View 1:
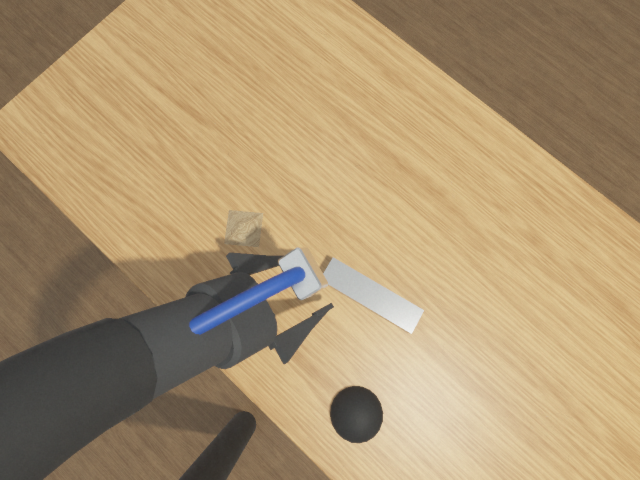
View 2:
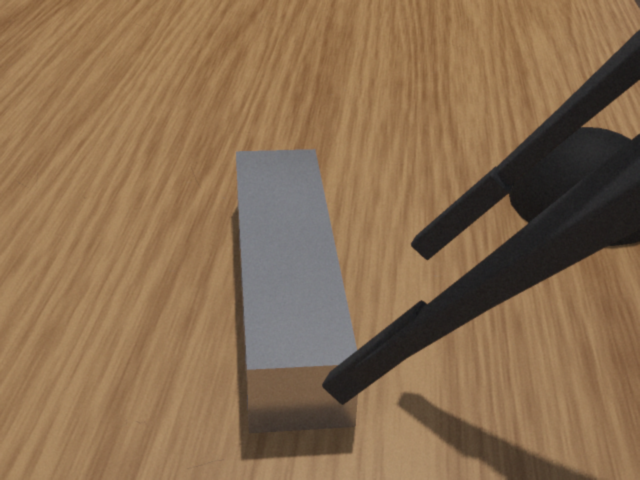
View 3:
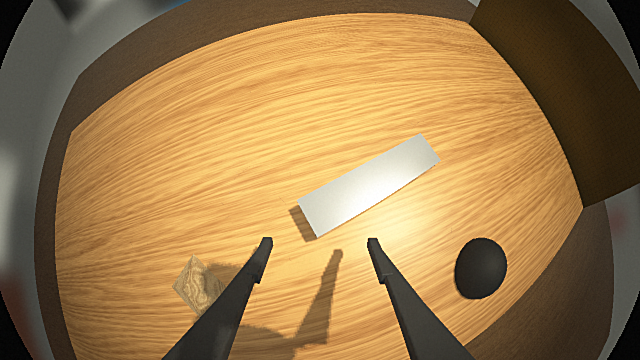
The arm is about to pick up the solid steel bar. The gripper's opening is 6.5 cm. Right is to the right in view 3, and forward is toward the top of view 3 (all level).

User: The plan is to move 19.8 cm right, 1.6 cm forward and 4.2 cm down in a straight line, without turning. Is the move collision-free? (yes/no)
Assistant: yes
